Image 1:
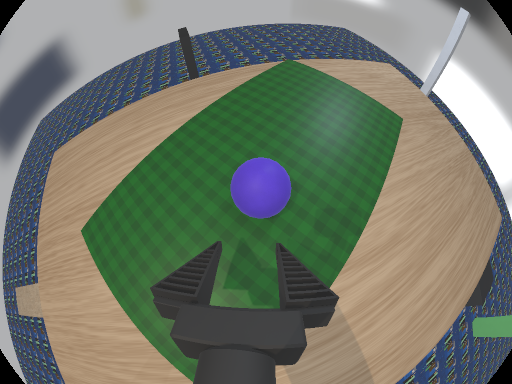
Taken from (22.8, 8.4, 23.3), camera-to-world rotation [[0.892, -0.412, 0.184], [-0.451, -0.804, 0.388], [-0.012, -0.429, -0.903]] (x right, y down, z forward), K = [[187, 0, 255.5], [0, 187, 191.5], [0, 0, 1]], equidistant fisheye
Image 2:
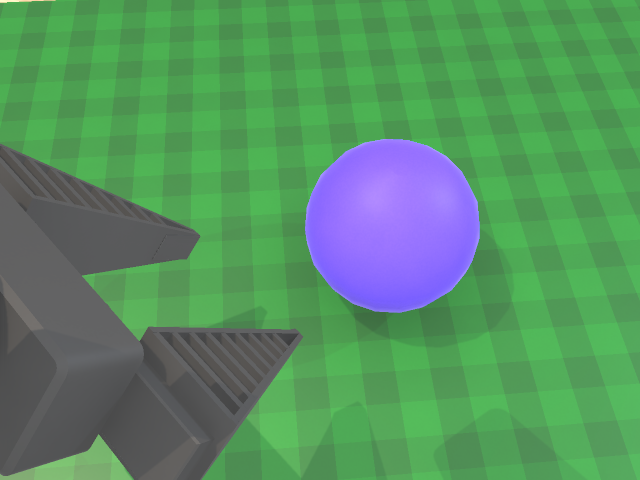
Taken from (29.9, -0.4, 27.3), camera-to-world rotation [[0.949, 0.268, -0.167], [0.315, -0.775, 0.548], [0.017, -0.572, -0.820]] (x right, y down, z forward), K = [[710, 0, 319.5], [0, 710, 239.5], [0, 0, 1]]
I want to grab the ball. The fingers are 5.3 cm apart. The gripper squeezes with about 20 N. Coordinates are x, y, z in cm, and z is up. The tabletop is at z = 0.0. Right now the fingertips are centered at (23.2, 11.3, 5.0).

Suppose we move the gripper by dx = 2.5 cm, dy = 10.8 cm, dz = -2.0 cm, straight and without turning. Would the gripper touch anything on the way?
Yes.

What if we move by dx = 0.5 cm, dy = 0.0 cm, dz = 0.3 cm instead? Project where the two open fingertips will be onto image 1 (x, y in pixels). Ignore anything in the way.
(225, 243) and (280, 244)

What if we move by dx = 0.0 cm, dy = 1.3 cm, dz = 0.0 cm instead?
(216, 234) and (269, 236)

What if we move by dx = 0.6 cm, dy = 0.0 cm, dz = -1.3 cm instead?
(229, 245) and (279, 246)

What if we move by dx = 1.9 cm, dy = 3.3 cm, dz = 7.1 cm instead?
(210, 175) and (285, 176)
